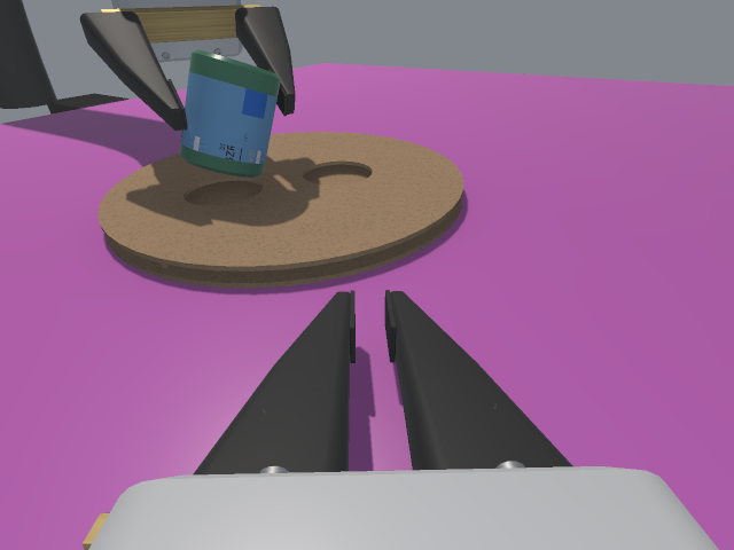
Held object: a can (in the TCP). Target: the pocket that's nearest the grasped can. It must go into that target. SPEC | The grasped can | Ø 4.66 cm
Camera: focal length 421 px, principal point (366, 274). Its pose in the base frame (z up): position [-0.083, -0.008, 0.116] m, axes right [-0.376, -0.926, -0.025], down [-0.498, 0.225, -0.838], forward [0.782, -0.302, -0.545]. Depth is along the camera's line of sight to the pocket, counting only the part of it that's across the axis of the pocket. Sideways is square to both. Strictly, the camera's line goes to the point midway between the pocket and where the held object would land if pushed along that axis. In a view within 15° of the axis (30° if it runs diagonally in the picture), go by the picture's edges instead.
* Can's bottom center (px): (222, 166)
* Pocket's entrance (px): (223, 190)
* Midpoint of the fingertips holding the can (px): (238, 113)
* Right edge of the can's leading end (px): (258, 174)
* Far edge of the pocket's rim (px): (221, 178)
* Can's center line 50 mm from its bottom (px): (236, 75)
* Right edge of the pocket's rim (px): (262, 184)
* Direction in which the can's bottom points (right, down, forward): [-0.26, 0.91, 0.33]
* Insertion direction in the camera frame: [0.03, 0.84, 0.55]
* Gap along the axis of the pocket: 18.2 mm
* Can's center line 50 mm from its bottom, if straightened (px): (201, 72)
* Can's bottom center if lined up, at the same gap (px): (217, 161)
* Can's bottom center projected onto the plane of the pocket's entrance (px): (228, 195)
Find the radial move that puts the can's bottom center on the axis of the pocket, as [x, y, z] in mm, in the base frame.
[10.6, 1.6, 0.0]
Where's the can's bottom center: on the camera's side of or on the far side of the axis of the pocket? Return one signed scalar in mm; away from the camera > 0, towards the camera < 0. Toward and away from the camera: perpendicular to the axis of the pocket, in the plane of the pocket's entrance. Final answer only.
-10.6
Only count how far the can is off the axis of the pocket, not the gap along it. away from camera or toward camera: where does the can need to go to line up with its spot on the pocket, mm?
away from camera, 10.6 mm
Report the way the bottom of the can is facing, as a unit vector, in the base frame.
[-0.10, 0.35, -0.93]
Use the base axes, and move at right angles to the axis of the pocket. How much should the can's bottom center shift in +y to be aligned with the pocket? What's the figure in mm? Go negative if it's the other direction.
+1.6
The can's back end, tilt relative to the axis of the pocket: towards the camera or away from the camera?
Away
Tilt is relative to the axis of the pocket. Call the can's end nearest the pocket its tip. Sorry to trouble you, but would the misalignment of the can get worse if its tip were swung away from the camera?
No
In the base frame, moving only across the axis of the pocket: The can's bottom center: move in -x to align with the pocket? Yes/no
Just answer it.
No
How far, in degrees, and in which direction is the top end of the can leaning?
20° to the right
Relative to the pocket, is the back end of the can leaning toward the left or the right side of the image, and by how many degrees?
Toward the right side, 20 degrees
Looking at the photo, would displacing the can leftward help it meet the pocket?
Yes
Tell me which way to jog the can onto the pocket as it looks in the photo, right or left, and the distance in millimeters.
Left, 2.0 millimeters
